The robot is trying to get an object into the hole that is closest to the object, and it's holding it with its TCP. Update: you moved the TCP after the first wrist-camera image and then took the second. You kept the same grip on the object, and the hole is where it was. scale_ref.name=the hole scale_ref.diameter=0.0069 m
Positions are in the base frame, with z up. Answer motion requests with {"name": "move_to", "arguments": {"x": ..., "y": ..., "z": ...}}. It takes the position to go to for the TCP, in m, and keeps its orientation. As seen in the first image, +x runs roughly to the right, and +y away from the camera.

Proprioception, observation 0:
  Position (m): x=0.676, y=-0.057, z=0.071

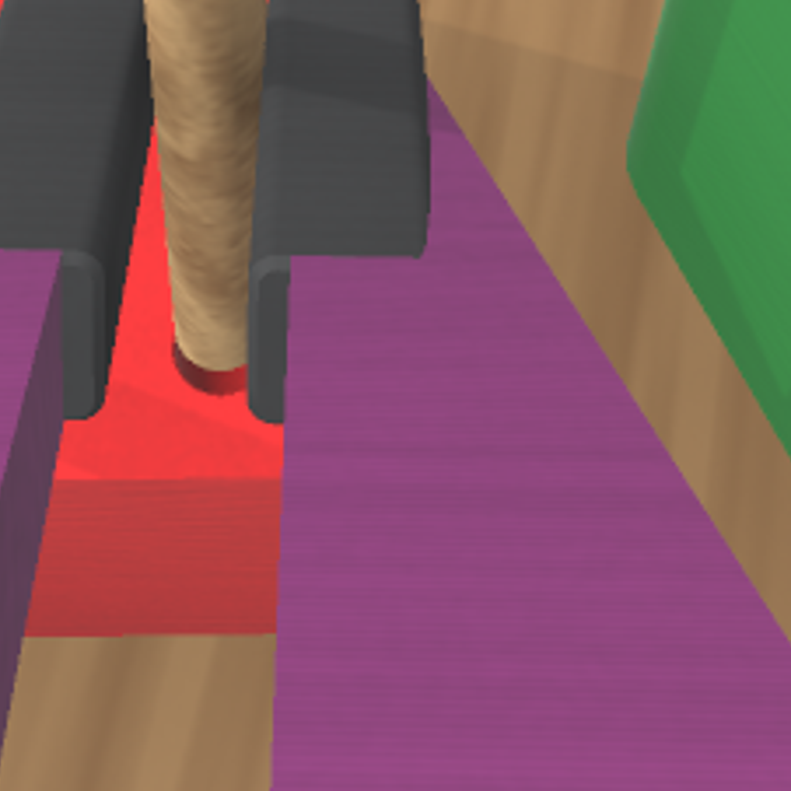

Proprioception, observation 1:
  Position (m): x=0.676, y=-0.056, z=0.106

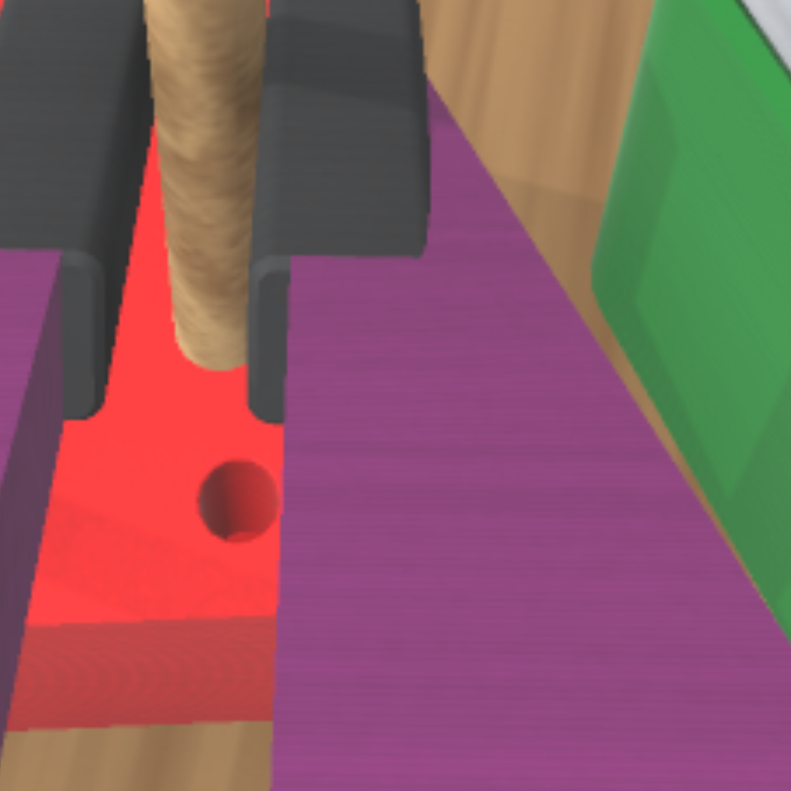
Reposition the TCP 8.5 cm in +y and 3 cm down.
{"name": "move_to", "arguments": {"x": 0.676, "y": 0.029, "z": 0.076}}
